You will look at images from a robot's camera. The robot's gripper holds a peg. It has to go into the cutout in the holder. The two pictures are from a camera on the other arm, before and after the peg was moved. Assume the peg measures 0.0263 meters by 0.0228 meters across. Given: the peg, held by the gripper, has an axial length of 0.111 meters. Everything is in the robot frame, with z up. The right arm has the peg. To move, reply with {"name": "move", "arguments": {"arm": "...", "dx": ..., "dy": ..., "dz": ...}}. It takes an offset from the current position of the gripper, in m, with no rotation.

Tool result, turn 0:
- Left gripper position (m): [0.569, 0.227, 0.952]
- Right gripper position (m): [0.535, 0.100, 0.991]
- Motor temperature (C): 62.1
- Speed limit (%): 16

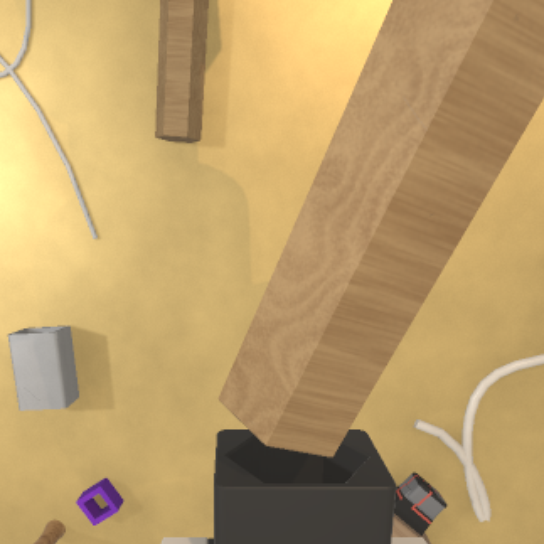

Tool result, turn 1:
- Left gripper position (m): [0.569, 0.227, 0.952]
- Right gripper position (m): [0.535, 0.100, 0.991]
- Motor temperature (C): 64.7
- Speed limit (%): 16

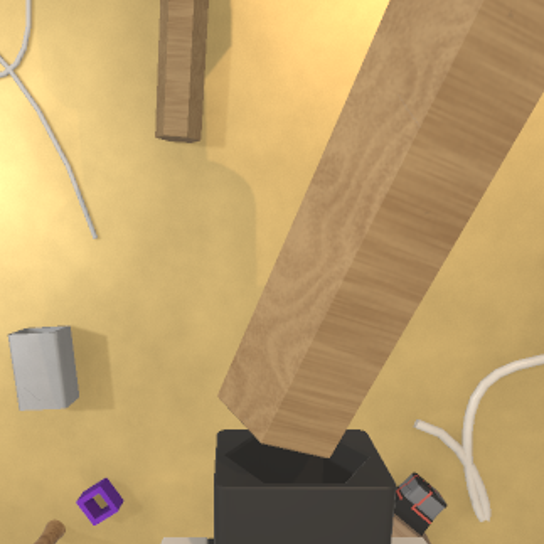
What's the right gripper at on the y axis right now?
0.100 m
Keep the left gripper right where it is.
{"name": "move", "arguments": {"arm": "left", "dx": 0.000, "dy": 0.000, "dz": 0.000}}
